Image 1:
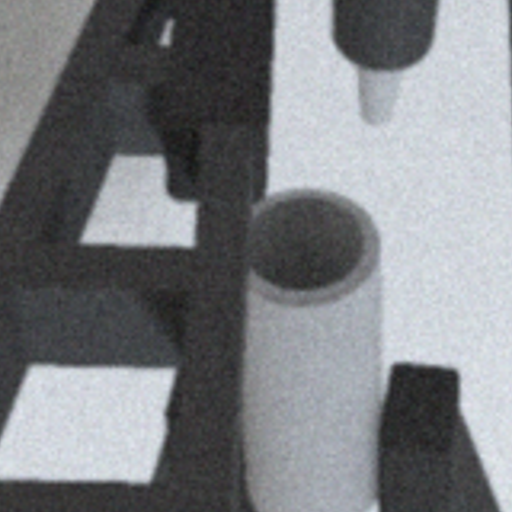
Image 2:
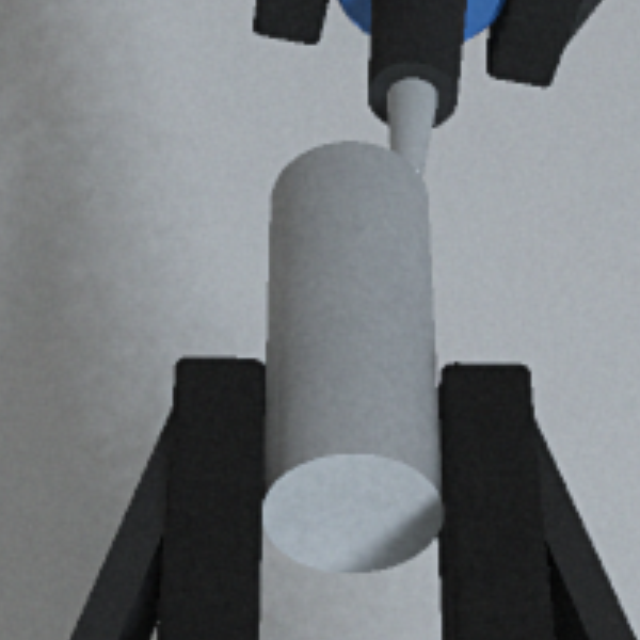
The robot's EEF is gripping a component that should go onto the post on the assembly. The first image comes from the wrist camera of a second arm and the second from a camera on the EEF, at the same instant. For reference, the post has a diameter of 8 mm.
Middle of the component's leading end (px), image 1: x=304, y=243
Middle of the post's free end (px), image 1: x=376, y=113
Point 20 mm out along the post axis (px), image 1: x=364, y=269
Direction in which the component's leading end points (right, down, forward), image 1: [0.01, -0.75, -0.66]
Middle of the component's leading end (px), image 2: x=349, y=201
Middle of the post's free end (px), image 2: x=406, y=177
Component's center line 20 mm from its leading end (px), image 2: x=351, y=400
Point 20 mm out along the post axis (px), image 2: x=392, y=375
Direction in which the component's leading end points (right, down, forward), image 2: [0.00, -0.76, 0.65]
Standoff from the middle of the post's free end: 9.0 mm
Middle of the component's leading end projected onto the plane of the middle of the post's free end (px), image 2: x=357, y=115
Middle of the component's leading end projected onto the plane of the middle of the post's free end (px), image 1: x=307, y=169

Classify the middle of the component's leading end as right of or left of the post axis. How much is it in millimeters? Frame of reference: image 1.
4.7 mm left

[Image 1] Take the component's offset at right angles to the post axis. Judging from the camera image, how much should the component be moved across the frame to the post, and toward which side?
4.7 mm toward the right

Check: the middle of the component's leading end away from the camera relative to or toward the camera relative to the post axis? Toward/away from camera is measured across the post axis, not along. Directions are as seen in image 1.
Toward

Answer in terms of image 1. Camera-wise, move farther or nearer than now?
Farther

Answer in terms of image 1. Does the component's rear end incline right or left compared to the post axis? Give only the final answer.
Right

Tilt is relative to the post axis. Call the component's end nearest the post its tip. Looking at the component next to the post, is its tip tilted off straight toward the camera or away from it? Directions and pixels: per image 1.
Its tip is tilted off away from the camera.

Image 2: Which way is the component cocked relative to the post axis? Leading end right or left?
Left

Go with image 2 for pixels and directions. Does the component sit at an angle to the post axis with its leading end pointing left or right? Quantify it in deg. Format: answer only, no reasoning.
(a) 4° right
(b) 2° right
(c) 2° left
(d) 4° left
d

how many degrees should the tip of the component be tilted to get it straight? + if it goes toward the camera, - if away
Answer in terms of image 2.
+5°

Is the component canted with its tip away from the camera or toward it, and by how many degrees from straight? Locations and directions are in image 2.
Tip away from the camera, 5°
